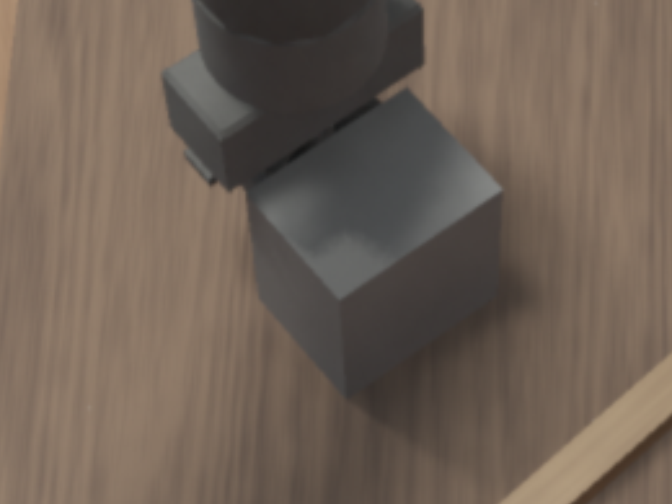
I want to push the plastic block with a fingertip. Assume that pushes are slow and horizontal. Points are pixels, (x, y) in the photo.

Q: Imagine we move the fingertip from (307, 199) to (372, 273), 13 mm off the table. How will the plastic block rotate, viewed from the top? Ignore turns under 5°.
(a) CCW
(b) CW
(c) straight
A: c
